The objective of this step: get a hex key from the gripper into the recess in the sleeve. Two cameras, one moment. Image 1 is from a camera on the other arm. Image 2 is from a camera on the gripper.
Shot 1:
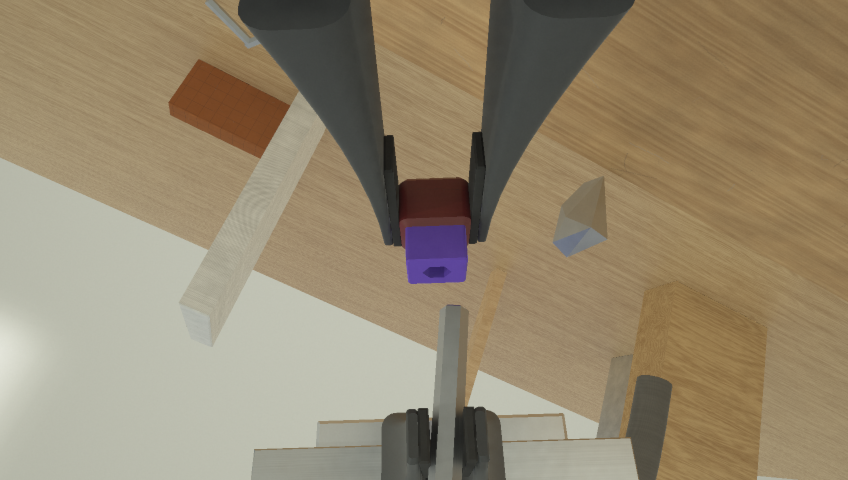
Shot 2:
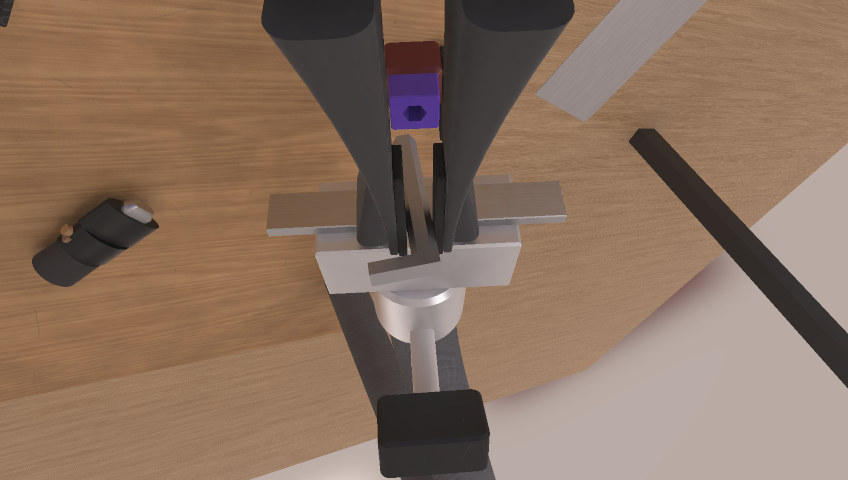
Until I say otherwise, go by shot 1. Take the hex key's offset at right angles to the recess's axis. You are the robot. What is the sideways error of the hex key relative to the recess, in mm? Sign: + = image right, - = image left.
+3.8 mm

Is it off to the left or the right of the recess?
right

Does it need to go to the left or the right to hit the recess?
left

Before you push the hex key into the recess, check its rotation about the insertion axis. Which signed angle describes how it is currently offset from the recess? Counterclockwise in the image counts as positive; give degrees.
+6°

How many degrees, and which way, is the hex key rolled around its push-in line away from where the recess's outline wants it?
6° counterclockwise.

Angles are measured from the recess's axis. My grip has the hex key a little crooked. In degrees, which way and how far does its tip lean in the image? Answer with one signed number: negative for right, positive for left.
-6°

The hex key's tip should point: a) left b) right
a
